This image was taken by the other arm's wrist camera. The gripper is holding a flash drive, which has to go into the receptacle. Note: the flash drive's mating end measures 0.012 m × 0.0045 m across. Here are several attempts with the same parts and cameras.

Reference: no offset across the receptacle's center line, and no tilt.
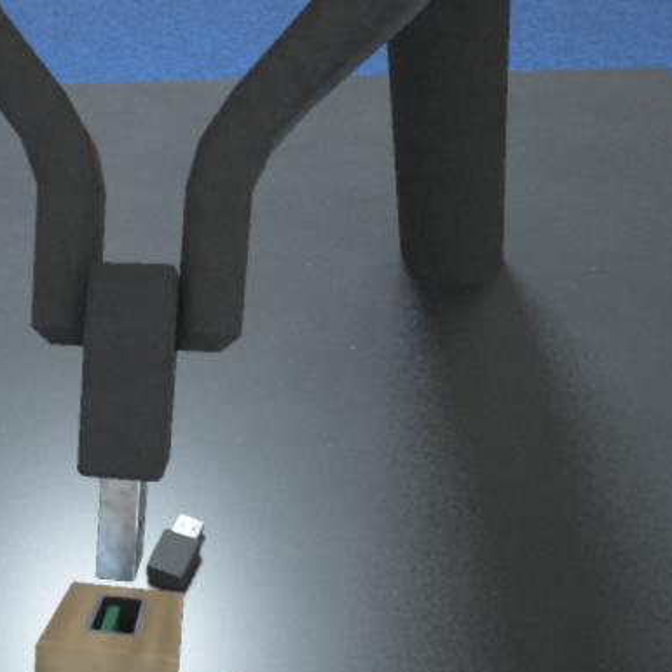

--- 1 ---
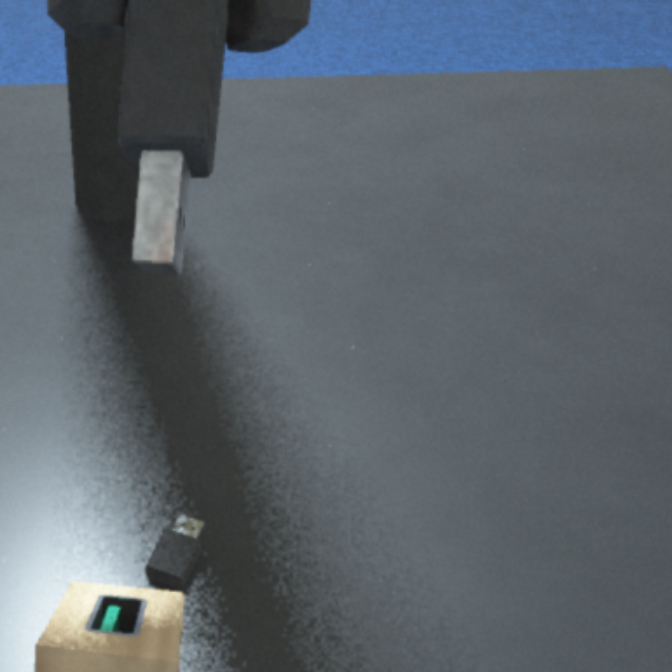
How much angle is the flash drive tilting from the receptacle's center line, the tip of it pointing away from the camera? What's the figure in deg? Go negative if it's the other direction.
-1

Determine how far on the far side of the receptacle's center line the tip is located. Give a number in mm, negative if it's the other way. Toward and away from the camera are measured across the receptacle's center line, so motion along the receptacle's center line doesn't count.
1.7

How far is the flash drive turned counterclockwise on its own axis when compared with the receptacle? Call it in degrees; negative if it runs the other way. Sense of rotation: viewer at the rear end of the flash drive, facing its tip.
-3

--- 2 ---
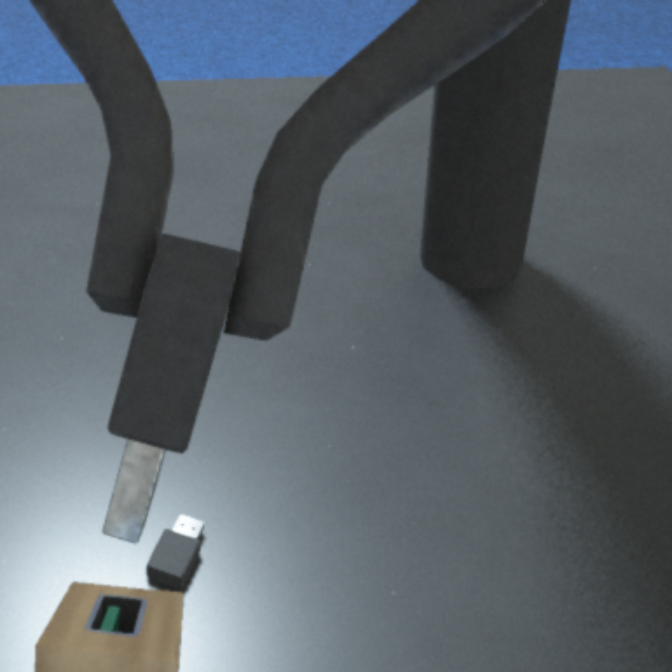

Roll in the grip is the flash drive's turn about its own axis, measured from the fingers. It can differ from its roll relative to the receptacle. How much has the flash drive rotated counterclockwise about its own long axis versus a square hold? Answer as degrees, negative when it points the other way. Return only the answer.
0

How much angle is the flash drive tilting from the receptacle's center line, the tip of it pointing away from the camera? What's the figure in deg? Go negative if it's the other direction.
0

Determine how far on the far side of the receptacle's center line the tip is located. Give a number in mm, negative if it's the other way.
4.7

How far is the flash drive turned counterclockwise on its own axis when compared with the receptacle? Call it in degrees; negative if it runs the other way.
0

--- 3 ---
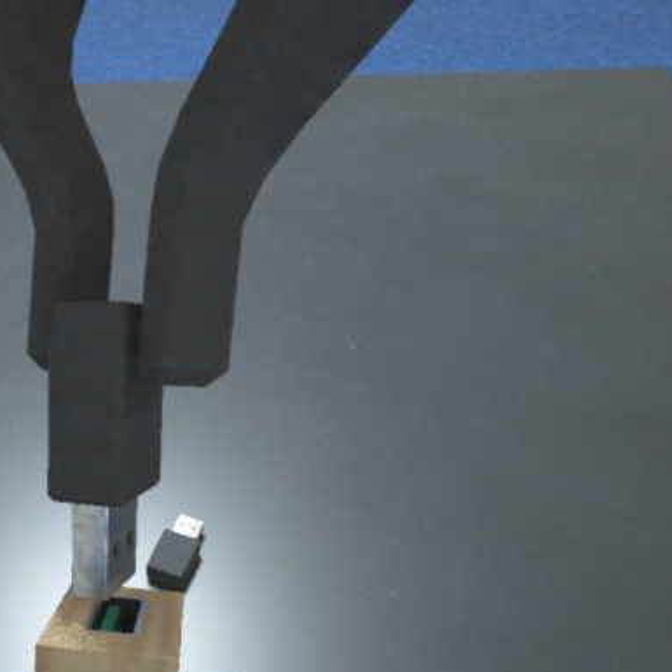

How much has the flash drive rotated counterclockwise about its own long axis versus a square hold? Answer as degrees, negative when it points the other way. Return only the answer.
31

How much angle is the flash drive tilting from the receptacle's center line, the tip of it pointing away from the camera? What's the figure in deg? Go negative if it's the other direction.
0

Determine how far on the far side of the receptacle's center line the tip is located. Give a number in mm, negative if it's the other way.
4.2

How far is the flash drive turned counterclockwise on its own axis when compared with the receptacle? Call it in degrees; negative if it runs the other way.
-12

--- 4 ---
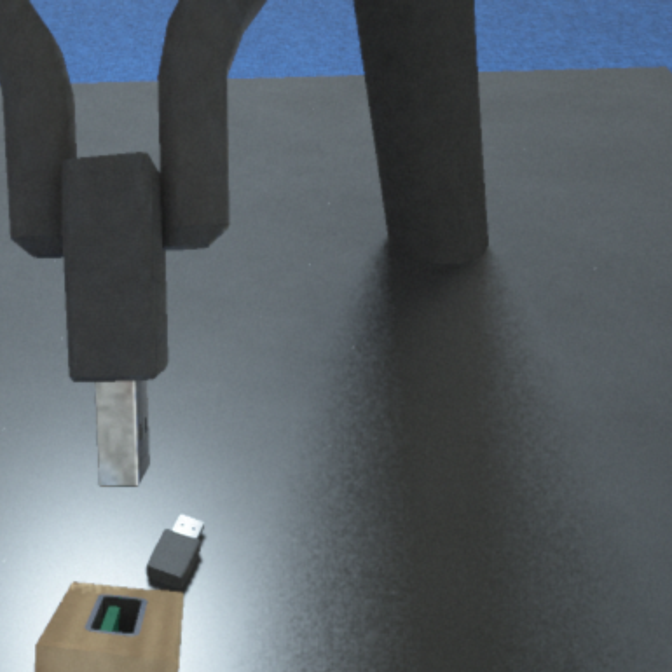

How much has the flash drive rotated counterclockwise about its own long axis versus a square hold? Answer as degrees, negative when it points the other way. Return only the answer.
-3

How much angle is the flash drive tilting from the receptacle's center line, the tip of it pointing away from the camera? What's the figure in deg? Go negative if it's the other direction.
2

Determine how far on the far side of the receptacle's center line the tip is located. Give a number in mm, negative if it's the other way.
0.0

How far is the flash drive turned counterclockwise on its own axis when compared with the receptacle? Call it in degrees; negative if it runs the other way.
-2

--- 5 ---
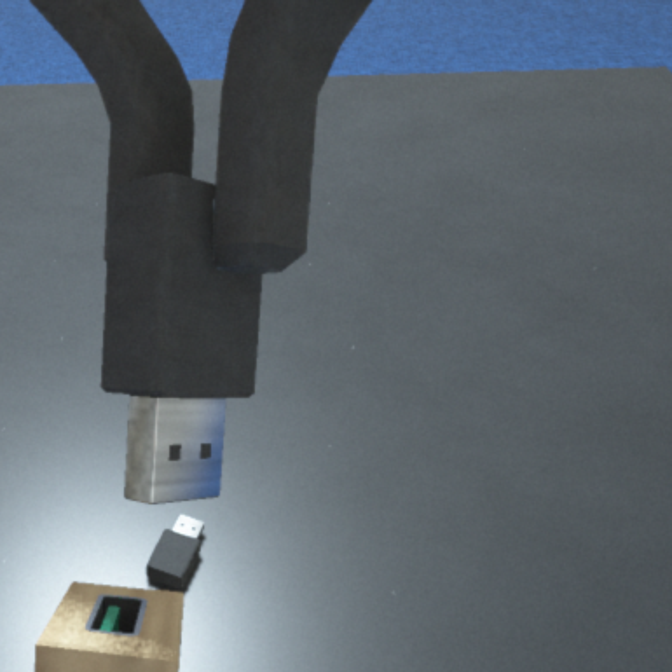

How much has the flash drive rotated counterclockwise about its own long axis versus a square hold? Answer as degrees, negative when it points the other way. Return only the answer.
0

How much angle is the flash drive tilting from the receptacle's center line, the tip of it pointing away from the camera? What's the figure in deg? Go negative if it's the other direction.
-2

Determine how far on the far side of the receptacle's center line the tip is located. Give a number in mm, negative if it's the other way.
-0.6

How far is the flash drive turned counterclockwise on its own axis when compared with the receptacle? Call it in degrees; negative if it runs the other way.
-40

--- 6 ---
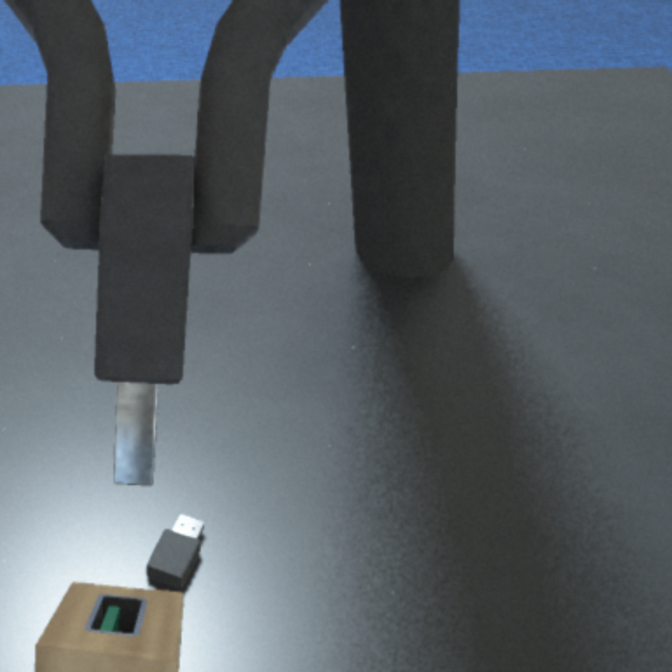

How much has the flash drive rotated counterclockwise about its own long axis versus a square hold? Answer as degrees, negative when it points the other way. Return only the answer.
0

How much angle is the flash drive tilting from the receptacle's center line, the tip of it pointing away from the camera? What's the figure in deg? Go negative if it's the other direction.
6

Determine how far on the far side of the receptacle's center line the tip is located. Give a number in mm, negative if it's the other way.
1.3

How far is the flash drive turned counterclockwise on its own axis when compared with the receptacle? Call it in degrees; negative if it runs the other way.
3

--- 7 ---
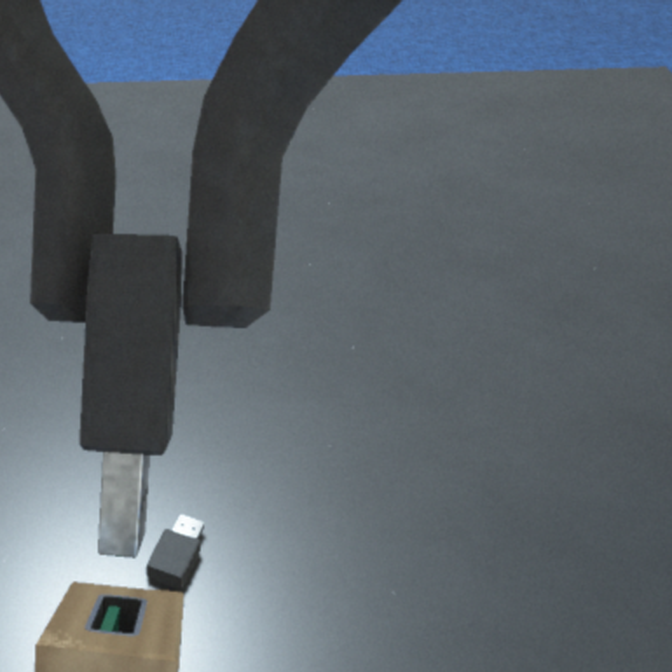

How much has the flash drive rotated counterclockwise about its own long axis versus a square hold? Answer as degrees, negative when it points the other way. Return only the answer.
28

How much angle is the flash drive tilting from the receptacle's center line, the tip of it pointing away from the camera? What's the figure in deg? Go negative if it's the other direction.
0

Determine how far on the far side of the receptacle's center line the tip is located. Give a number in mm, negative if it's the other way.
-0.2

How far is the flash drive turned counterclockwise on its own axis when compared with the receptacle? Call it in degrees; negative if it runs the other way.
0
